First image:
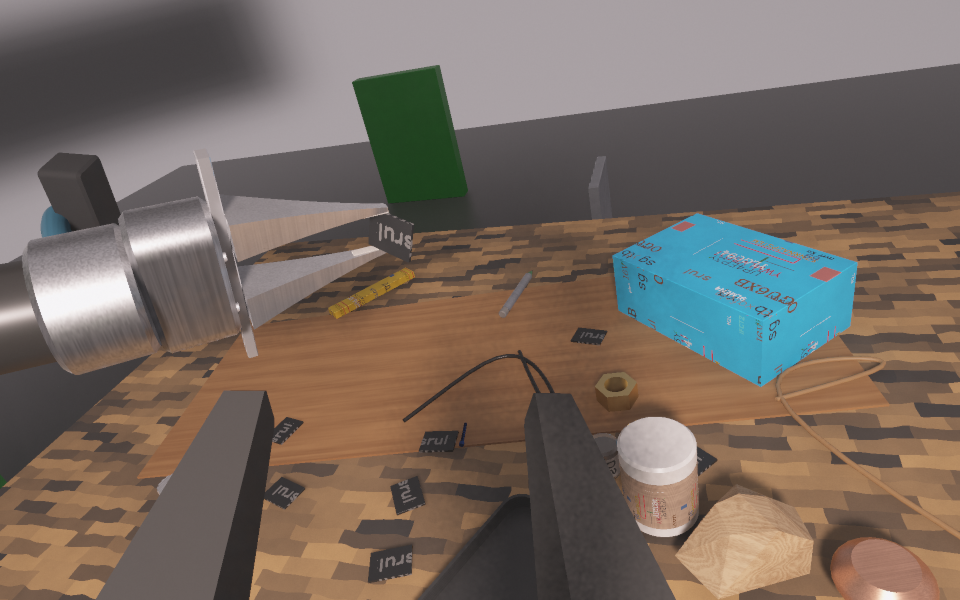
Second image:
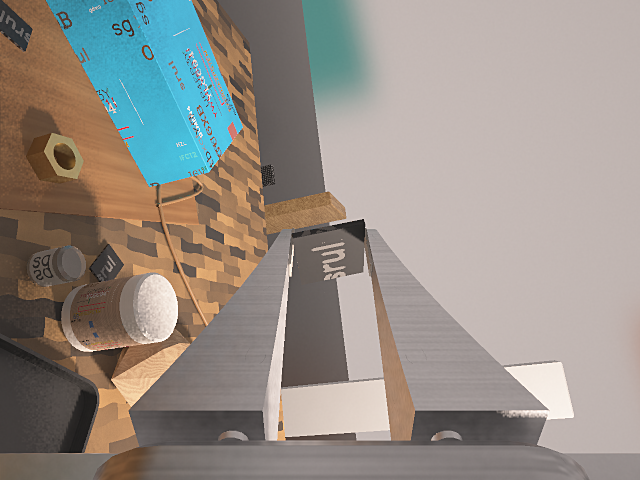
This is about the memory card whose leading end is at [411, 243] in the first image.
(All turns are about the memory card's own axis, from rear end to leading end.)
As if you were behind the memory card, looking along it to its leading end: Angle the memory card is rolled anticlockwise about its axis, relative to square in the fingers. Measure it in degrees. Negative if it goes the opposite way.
11

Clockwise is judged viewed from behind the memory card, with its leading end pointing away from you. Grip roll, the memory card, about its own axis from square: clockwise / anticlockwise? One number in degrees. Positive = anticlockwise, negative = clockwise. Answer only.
11
